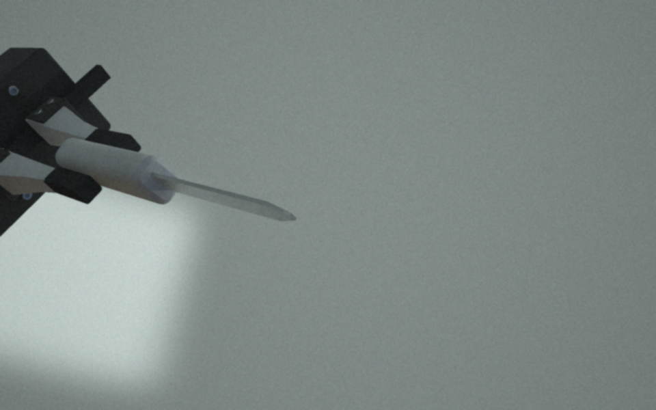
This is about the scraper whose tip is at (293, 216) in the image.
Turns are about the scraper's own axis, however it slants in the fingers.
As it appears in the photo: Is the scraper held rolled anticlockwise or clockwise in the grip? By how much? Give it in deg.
anticlockwise, 10°
